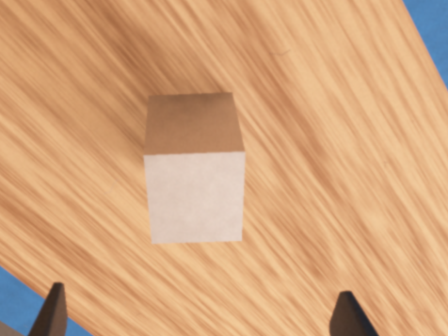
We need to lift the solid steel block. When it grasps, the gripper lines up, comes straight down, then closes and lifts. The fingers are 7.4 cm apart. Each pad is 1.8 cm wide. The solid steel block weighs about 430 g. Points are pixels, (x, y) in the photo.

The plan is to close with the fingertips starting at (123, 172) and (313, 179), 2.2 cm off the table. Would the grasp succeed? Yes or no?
Yes
